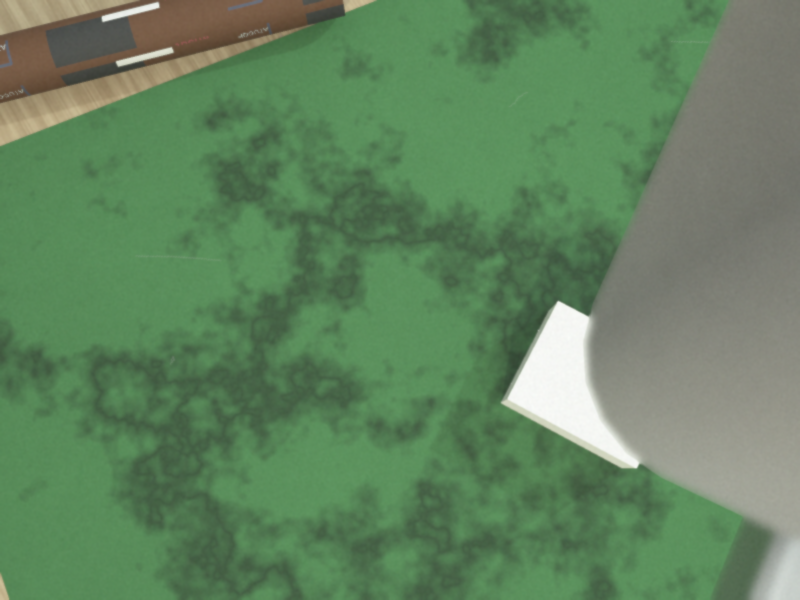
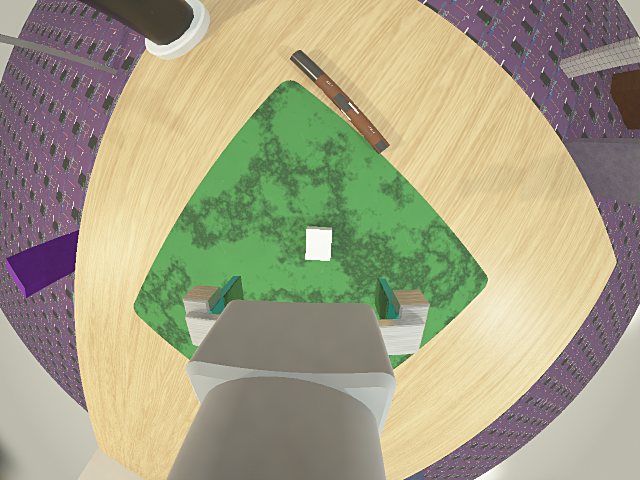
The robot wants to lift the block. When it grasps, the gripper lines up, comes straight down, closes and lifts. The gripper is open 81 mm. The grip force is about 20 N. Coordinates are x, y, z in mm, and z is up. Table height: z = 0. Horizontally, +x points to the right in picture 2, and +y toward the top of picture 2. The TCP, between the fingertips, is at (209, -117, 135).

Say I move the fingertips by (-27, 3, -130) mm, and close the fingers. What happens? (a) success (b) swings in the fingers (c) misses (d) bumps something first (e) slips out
d

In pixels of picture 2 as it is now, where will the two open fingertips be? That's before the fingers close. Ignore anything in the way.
(255, 233) and (328, 233)
